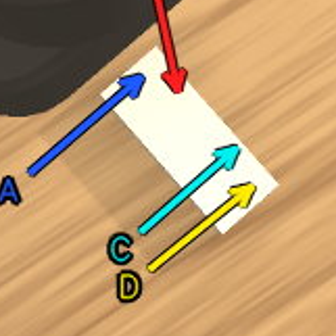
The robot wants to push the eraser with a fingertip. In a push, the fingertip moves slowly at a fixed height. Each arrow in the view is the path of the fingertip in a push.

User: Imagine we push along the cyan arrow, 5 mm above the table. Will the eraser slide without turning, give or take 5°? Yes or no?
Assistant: No
